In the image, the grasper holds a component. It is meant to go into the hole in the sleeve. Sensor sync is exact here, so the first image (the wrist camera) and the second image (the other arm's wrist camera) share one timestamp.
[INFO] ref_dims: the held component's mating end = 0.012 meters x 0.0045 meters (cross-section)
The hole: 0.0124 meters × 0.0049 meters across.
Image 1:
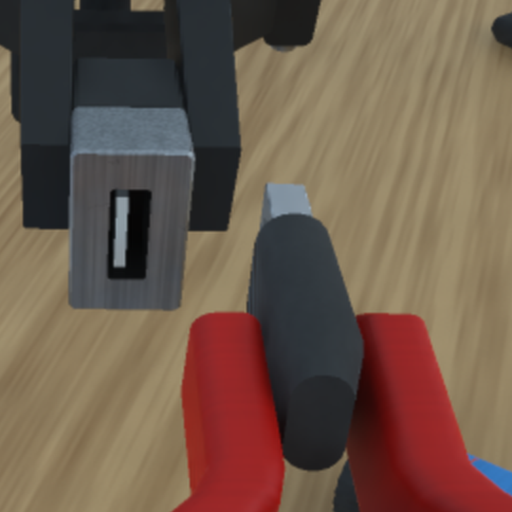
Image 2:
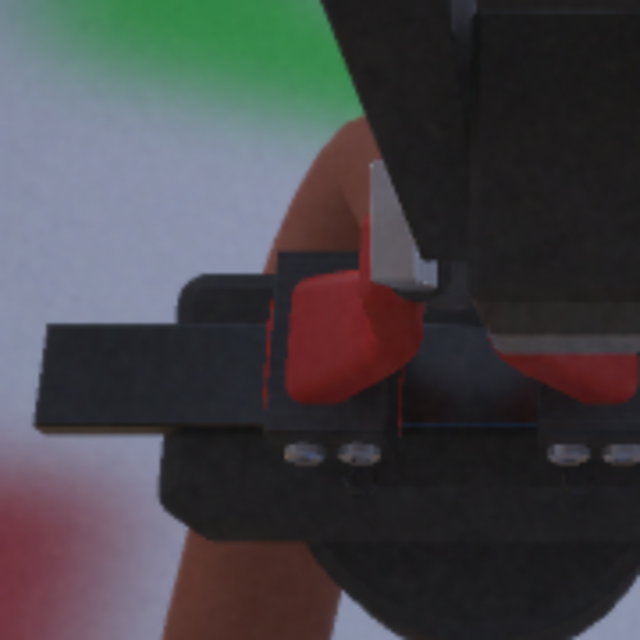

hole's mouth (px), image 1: [128, 235]
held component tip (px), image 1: [278, 232]
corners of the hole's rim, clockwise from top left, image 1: [110, 189], [151, 189], [145, 279], [106, 279]
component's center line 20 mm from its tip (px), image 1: [294, 308]
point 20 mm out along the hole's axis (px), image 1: [134, 328]
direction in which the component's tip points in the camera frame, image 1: [0.11, -0.52, 0.84]
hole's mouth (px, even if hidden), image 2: [568, 240]
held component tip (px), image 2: [393, 221]
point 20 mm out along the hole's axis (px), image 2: [568, 277]
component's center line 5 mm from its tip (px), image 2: [404, 227]
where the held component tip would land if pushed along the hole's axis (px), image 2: [389, 214]
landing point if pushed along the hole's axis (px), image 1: [274, 219]
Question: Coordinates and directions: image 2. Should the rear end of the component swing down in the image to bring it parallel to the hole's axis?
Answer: yes
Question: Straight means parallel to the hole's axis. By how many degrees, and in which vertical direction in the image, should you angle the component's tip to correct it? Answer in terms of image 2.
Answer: 6° up
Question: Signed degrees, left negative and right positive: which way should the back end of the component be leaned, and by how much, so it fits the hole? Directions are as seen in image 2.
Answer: -5°
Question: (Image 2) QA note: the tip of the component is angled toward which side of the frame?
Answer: Left
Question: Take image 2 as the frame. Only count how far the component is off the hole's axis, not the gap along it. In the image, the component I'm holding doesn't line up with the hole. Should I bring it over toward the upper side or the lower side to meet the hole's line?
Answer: lower
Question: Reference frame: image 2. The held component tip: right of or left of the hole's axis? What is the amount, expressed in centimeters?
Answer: 1.7 cm left
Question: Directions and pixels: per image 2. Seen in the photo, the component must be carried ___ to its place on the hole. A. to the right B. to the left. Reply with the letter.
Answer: A
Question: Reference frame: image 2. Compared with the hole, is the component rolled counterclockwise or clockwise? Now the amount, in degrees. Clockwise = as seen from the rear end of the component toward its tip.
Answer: 0°
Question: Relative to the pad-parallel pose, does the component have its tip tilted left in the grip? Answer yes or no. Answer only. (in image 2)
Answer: yes
